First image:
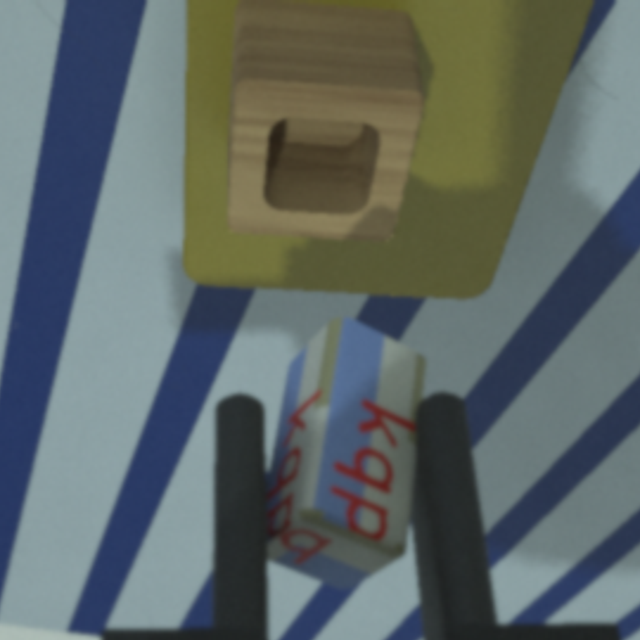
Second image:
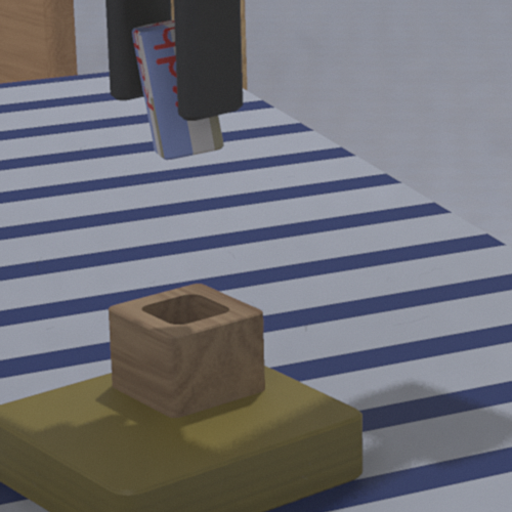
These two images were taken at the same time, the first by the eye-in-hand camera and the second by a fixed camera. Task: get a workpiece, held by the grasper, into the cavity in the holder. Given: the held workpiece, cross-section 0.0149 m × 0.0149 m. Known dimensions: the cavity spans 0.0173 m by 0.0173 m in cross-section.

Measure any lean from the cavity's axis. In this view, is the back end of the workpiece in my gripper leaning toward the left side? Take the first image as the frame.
Yes
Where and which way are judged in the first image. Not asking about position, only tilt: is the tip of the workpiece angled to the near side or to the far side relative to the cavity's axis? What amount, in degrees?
2° to the near side
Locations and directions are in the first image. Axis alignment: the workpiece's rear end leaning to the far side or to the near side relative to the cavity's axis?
Far side
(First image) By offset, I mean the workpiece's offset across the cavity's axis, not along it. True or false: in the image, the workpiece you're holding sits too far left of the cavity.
False
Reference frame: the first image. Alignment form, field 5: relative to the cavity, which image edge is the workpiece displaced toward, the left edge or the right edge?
Right edge
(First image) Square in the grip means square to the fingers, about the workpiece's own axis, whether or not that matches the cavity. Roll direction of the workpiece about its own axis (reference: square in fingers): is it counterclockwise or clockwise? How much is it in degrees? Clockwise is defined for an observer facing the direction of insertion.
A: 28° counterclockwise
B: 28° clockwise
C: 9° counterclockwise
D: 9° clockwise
B
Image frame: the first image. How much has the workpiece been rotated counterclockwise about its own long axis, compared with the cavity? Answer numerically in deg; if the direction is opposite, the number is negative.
-24
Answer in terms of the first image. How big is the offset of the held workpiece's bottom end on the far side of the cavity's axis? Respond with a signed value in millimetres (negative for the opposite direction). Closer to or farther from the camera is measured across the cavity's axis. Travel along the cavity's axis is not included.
0
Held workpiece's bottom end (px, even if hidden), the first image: (356, 362)
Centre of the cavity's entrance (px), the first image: (320, 168)
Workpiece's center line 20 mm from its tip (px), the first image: (338, 484)
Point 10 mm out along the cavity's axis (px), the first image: (323, 211)
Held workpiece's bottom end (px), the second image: (189, 150)
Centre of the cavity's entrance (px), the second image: (185, 309)
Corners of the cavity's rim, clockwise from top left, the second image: (135, 307), (194, 292), (235, 310), (176, 326)
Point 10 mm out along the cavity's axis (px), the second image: (184, 270)
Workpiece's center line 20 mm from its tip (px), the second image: (174, 67)
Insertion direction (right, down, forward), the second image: [-0.01, 0.94, 0.33]
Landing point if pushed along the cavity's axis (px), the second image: (195, 311)
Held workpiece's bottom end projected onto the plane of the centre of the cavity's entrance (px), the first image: (340, 165)
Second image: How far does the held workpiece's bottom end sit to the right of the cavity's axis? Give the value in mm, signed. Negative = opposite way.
2
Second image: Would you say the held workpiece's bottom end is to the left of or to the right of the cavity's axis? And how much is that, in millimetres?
2 mm right
